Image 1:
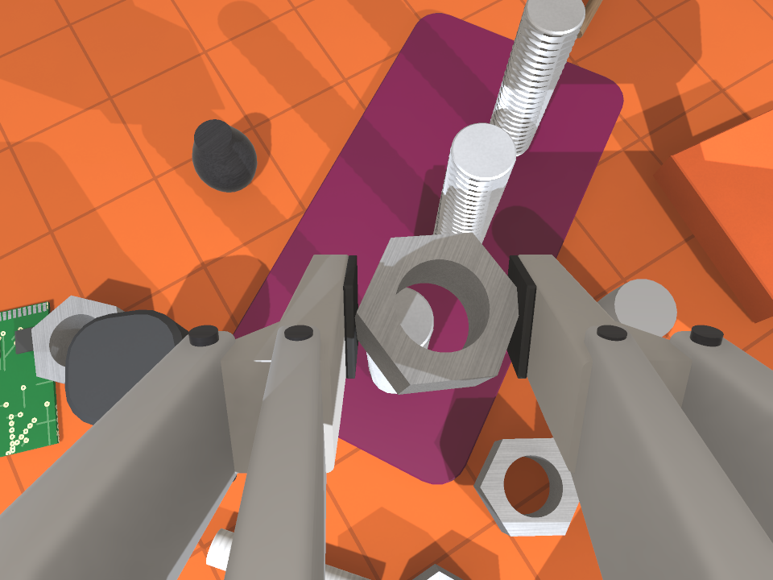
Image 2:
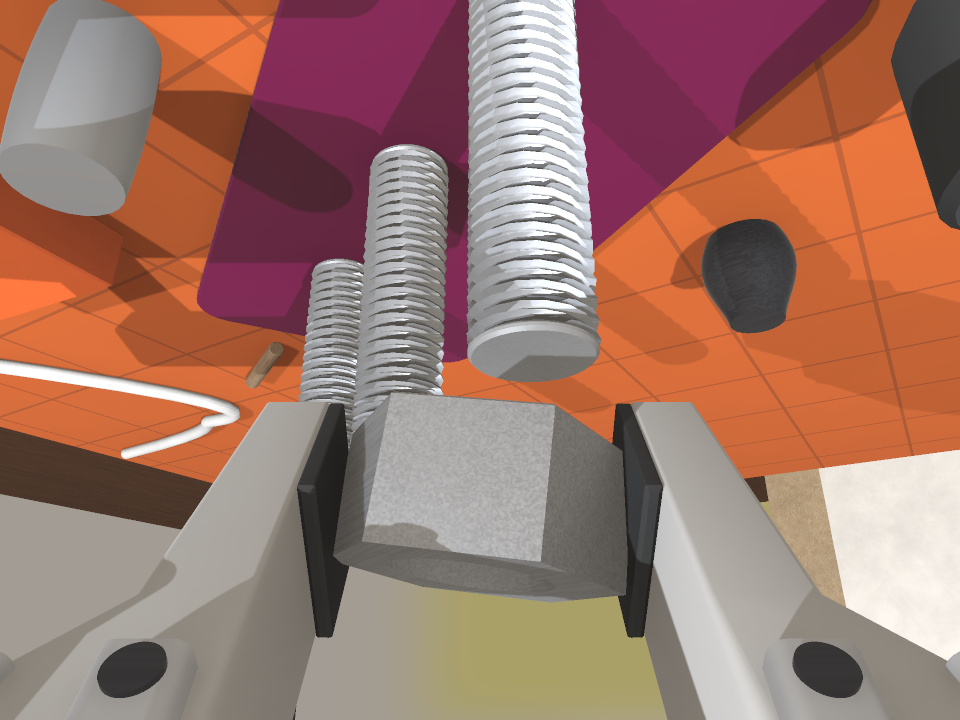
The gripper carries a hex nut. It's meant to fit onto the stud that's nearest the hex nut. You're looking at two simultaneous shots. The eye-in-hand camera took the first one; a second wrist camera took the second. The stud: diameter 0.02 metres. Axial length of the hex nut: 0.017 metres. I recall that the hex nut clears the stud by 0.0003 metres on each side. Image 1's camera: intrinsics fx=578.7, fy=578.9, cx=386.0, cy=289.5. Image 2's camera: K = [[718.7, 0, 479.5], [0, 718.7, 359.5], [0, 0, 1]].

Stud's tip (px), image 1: [398, 319]
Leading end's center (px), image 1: [427, 323]
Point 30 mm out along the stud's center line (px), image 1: [400, 285]
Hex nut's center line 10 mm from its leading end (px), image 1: [435, 313]
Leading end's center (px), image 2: [488, 443]
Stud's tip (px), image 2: [533, 358]
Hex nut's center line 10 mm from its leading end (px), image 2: [478, 519]
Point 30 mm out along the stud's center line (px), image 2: [540, 571]
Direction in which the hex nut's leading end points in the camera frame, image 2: [0.13, -0.90, 0.41]
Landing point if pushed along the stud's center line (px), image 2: [487, 344]
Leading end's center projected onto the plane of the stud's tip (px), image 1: [423, 337]
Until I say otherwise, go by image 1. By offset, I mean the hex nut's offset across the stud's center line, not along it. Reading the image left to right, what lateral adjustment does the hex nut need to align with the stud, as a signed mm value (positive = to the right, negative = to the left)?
-6.7 mm
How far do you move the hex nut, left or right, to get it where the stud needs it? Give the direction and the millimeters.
6.7 mm left
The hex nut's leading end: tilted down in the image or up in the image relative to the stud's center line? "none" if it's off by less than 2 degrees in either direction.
none
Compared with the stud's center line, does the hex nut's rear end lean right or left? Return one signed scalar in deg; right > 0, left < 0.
+7.5
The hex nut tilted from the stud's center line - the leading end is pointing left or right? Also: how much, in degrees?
7.5 degrees left
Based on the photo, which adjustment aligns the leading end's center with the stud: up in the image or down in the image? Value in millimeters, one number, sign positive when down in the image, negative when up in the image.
-4.7
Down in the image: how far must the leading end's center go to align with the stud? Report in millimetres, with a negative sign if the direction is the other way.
-4.7
